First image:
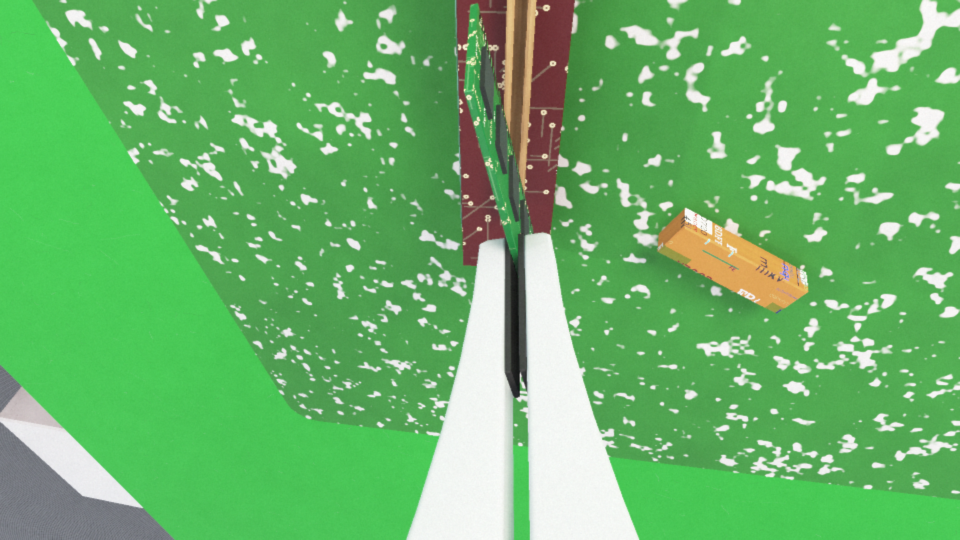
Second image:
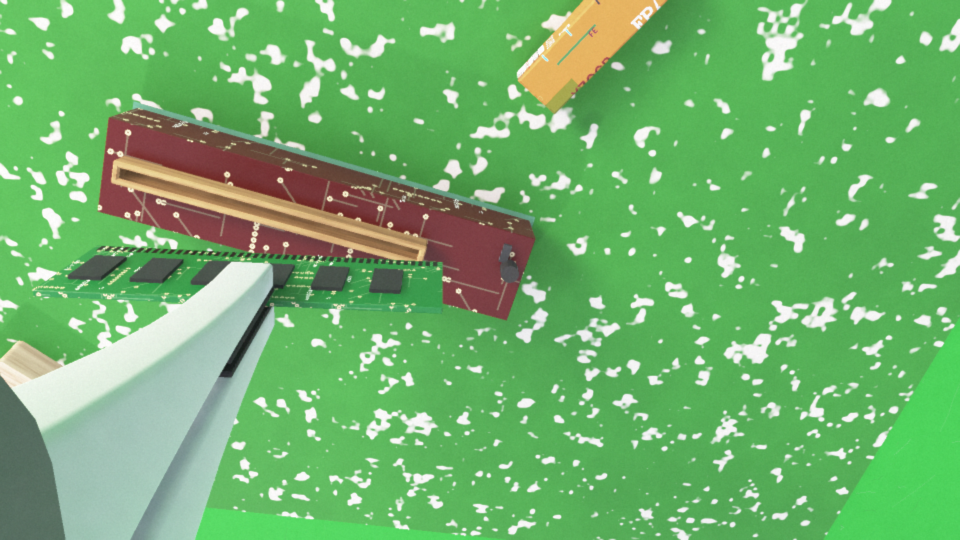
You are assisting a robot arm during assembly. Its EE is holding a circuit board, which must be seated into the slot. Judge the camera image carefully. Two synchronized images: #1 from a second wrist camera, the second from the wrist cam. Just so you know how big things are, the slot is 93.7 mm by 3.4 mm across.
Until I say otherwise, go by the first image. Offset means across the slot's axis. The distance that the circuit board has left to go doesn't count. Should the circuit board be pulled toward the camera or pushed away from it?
pulled
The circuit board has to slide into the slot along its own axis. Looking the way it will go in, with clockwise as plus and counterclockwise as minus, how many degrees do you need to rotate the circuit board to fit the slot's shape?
+13°
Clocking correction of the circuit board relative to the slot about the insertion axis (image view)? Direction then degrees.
CW 13 deg
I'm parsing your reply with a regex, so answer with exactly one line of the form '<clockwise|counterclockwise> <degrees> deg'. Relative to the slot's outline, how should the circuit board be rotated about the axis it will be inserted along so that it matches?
clockwise 13 deg
